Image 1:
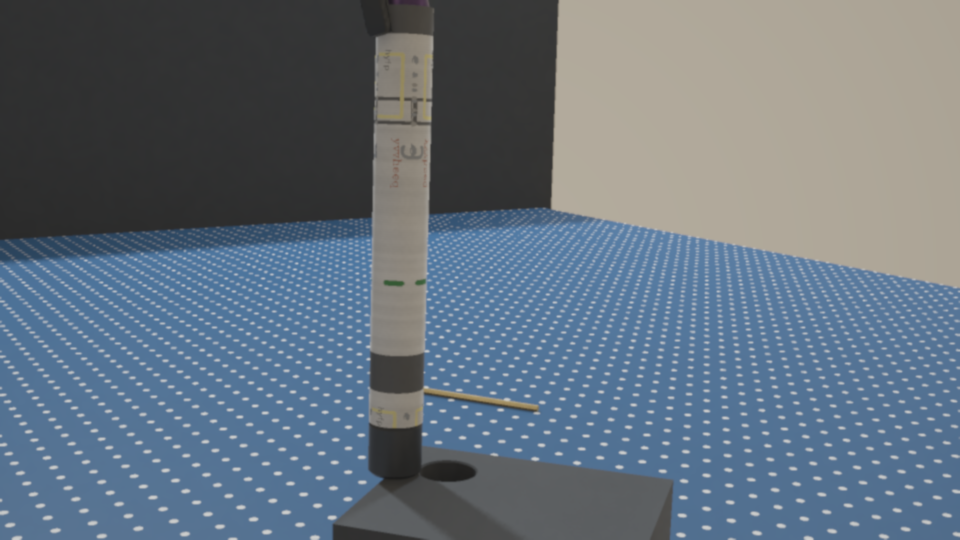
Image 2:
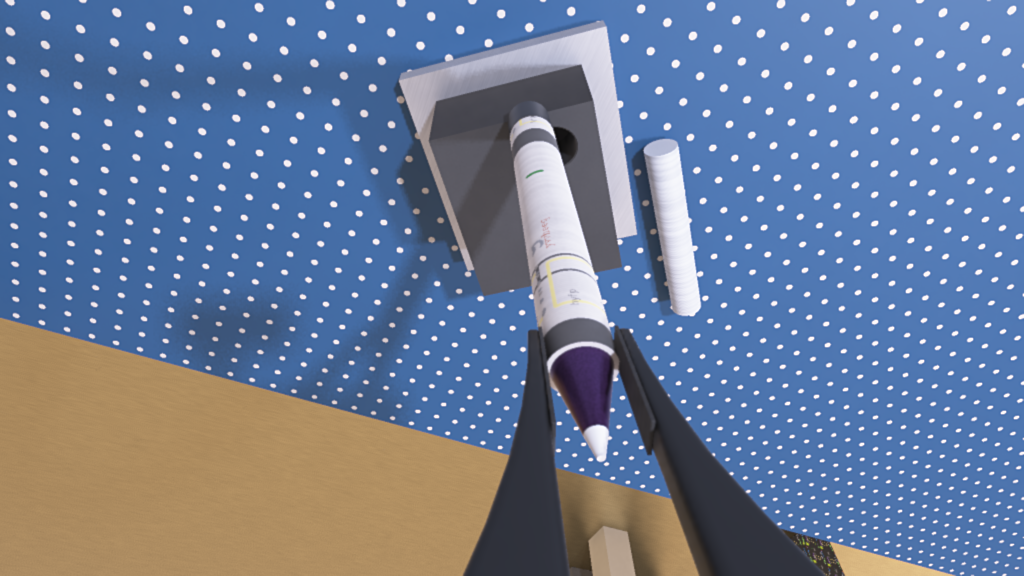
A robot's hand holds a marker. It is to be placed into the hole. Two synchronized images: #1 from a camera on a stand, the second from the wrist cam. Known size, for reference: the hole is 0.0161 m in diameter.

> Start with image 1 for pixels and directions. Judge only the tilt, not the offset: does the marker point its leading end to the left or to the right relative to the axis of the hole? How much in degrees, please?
1° left
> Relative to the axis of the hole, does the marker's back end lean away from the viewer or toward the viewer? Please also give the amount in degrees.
2° away
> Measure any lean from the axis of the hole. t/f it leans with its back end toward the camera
false
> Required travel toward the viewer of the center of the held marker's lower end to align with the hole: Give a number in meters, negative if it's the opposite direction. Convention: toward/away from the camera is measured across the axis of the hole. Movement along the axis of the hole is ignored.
-0.0021
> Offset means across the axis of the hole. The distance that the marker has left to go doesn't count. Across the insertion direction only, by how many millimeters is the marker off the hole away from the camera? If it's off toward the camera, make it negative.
-2.1 mm
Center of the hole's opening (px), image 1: x=447, y=470
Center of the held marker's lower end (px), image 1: x=394, y=471
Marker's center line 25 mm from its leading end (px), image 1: x=396, y=384
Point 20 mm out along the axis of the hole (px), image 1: x=449, y=402
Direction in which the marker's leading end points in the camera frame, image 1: [-0.03, 0.99, 0.14]
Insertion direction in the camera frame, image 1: [-0.02, 0.98, 0.18]
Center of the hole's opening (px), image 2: x=555, y=148
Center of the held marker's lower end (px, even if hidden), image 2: x=528, y=120
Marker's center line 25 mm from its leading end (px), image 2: x=534, y=150
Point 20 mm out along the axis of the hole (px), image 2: x=559, y=173
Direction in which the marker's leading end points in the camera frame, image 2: [-0.06, -0.60, 0.79]
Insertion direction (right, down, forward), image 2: [-0.02, -0.62, 0.79]
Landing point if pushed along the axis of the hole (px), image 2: x=528, y=119
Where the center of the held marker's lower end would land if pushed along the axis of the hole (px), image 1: x=394, y=473
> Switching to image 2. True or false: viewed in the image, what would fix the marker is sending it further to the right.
True
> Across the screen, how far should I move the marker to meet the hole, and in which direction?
8.2 mm to the right
